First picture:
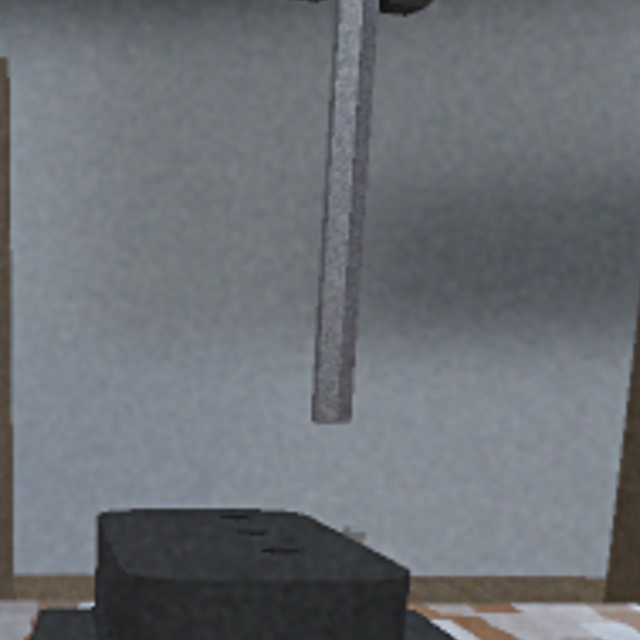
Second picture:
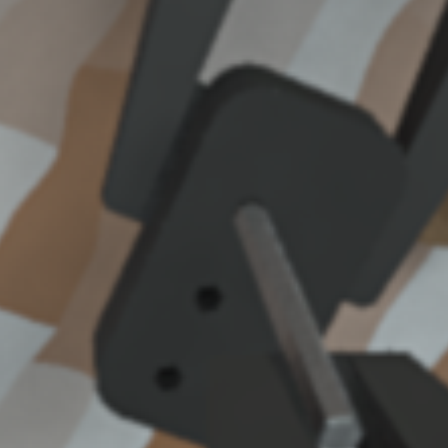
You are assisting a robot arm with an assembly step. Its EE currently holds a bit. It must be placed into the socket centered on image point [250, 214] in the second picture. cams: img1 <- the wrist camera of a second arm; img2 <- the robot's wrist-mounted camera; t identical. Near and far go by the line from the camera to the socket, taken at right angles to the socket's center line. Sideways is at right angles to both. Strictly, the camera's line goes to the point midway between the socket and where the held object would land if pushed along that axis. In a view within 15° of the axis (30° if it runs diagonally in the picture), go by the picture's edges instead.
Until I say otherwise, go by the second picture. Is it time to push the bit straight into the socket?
No. Move the bit 5.8 mm further from the camera. Then slide it straight in.
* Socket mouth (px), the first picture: (279, 550)
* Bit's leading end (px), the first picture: (330, 422)
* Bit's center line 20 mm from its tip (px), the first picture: (341, 246)
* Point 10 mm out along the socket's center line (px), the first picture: (284, 471)
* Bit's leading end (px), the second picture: (250, 217)
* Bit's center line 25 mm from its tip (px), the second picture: (277, 282)
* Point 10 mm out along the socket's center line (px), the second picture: (259, 236)
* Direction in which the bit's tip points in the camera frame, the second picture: [0.00, -0.47, 0.88]
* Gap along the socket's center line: 16.1 mm
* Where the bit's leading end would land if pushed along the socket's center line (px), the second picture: (236, 182)
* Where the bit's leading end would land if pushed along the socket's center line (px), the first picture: (322, 556)
